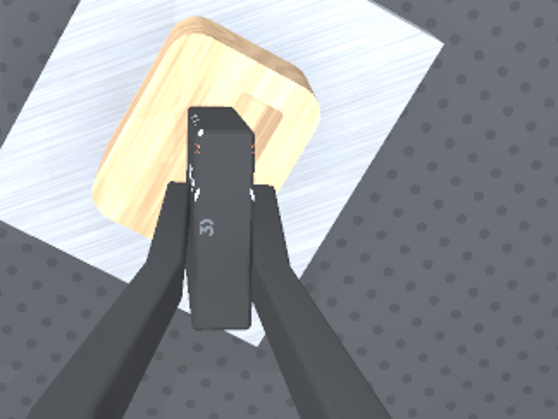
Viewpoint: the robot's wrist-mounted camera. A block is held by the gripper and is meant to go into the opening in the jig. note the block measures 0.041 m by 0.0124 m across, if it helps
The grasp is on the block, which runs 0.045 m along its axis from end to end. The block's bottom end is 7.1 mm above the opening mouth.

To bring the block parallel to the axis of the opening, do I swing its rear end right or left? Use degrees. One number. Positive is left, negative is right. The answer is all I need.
4
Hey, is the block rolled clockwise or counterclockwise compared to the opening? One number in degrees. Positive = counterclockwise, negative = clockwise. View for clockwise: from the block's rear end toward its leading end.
27
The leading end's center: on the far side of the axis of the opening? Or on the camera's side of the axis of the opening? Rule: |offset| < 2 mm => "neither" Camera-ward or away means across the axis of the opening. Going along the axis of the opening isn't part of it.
neither
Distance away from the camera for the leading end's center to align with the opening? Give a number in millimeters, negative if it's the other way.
-1.5
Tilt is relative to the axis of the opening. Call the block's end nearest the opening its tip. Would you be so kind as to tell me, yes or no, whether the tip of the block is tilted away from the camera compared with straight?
Yes
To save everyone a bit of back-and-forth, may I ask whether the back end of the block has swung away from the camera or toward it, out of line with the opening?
Toward
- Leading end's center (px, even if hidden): [209, 184]
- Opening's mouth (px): [225, 167]
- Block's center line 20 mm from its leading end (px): [215, 202]
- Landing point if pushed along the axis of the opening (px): [209, 173]
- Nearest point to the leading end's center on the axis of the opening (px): [226, 177]
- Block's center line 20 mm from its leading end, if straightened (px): [210, 218]
